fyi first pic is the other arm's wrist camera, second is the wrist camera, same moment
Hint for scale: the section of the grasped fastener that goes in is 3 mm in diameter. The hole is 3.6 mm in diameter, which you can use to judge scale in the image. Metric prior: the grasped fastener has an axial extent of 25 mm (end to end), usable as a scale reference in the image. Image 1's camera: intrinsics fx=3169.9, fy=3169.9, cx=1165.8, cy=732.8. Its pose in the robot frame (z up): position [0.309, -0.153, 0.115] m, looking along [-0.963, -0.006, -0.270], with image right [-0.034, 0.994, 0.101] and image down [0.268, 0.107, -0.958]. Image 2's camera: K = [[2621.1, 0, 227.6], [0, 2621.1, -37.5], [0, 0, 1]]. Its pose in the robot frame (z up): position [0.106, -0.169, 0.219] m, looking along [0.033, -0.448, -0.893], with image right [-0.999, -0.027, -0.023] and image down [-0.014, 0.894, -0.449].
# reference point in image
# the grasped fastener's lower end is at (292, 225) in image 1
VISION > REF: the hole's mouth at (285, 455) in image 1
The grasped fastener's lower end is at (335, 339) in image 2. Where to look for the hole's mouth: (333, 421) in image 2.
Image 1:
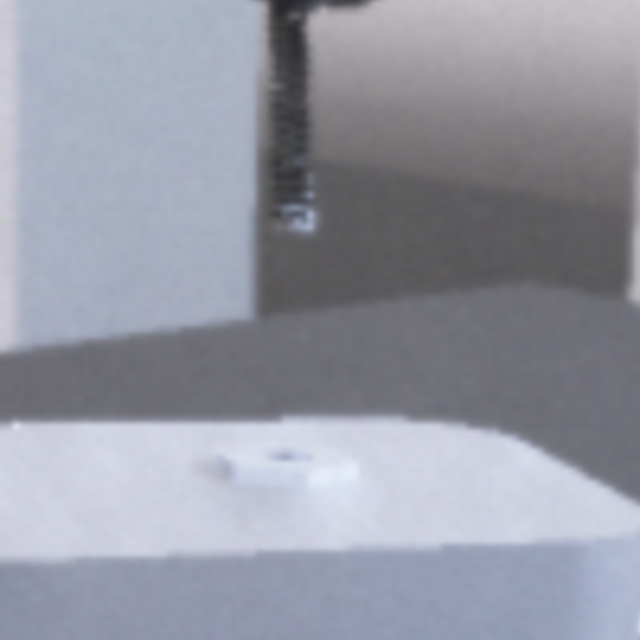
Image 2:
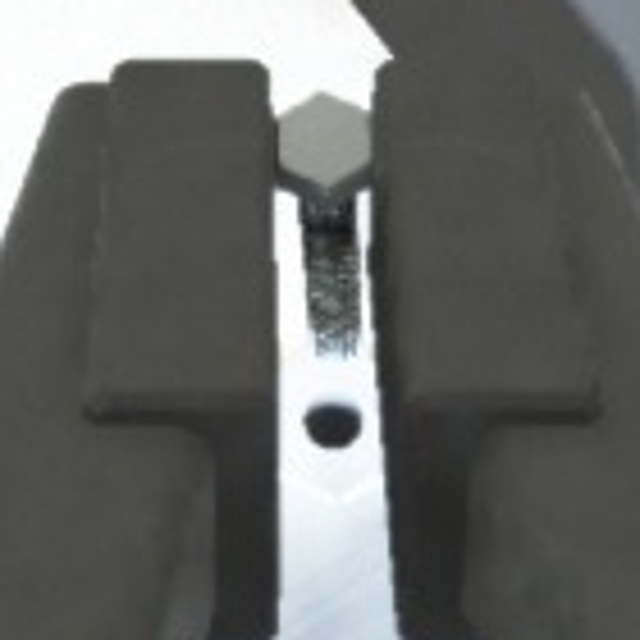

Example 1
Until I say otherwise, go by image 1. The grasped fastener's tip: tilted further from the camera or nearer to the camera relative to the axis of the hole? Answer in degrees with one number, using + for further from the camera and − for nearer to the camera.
1
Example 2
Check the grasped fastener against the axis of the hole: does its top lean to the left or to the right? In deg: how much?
2° left
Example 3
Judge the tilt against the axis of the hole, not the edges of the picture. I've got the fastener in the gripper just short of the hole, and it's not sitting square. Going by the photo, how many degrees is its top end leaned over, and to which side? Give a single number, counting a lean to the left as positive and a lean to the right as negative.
2°
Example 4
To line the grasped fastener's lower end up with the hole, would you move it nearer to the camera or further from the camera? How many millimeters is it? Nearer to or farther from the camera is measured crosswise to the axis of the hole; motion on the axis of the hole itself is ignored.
0 mm
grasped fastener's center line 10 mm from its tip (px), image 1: (289, 68)
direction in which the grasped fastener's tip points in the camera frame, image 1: [-0.06, 0.95, 0.30]
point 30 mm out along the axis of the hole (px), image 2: (341, 239)
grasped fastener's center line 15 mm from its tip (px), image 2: (329, 229)
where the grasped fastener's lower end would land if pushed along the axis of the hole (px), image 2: (332, 422)
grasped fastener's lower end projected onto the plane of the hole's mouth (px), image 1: (286, 455)
